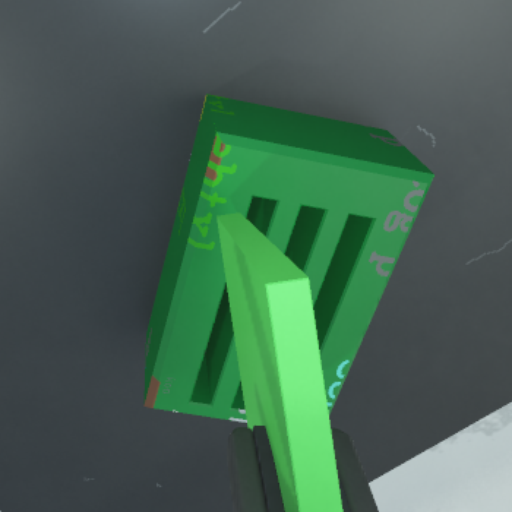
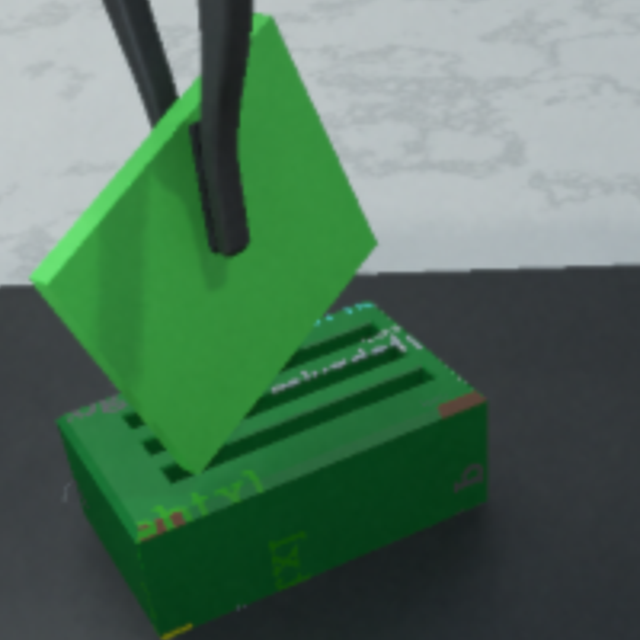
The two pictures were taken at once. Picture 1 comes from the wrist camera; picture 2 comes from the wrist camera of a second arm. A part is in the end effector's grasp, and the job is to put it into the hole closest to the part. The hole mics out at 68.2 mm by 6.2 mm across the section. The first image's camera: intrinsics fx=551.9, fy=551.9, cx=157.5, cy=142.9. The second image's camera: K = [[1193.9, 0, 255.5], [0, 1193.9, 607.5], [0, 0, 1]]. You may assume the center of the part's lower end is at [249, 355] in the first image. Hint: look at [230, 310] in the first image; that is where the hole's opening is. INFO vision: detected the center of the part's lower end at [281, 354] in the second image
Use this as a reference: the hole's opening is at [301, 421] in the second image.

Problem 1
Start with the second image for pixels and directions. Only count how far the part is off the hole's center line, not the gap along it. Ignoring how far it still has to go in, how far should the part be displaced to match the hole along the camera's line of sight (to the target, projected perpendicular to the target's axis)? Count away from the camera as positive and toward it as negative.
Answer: -1.1 mm

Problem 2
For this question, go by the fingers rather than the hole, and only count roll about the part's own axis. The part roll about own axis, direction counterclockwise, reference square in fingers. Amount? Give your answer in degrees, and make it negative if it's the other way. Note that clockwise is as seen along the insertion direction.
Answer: +9

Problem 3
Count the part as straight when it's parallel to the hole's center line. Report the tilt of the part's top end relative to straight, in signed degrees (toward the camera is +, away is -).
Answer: +13°

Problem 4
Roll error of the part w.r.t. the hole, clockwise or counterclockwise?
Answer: Counterclockwise

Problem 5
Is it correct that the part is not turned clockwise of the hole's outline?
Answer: Yes

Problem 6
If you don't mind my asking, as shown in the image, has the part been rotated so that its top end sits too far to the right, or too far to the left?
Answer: Its top end sits 18° too far to the left.

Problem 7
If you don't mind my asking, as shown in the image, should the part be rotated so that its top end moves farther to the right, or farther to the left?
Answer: Its top end should move 18° farther to the right.

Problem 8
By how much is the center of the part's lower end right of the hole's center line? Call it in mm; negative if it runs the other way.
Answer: -2.4

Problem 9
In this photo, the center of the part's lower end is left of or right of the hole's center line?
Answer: Left
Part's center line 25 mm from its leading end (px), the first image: [270, 408]
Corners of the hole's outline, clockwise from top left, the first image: [253, 197], [277, 201], [210, 406], [190, 402]
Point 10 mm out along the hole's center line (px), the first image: [234, 337]
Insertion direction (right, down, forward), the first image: [0.00, -0.38, 0.93]
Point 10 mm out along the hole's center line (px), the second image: [296, 385]
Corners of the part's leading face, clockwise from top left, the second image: [360, 239], [378, 244], [198, 476], [181, 468]
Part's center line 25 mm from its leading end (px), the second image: [233, 276]
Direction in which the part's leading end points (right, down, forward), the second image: [0.41, 0.48, 0.78]
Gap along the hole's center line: 17.8 mm
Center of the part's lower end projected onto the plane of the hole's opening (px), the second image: [290, 420]
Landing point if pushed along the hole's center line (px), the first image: [238, 306]
